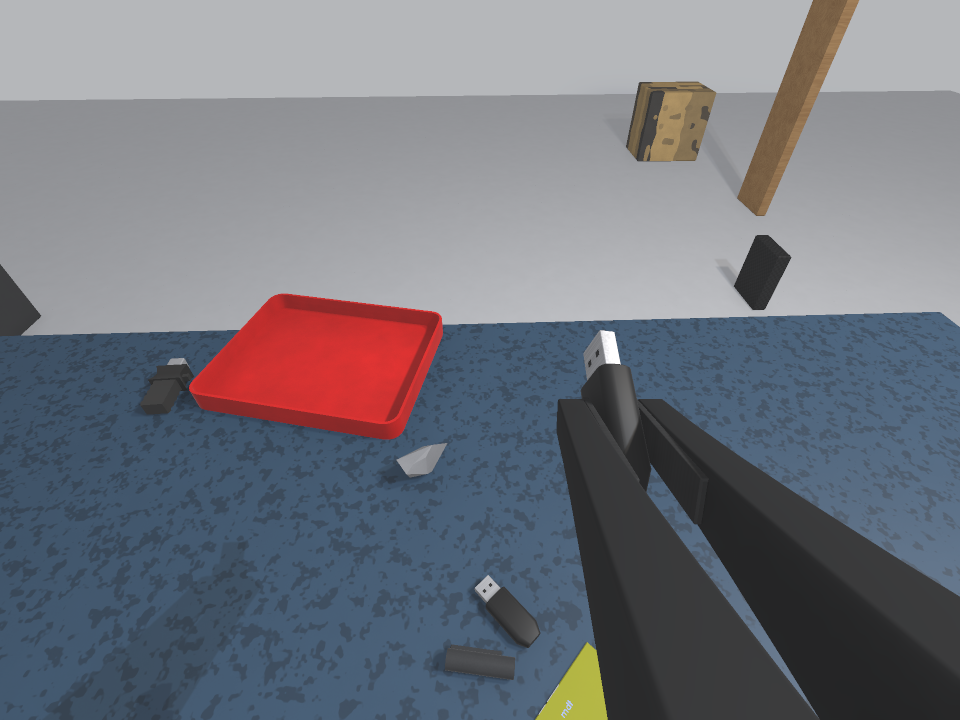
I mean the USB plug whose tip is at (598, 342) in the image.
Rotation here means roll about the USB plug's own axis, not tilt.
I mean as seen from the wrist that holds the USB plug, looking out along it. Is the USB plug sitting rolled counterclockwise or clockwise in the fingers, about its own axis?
clockwise
